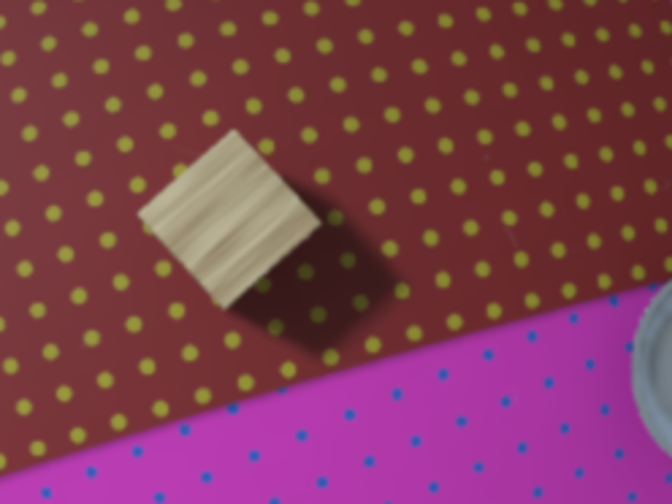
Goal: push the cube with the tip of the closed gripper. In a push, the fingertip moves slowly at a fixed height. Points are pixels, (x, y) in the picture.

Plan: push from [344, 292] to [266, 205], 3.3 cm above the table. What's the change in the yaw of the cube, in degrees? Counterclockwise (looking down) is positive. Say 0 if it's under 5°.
29
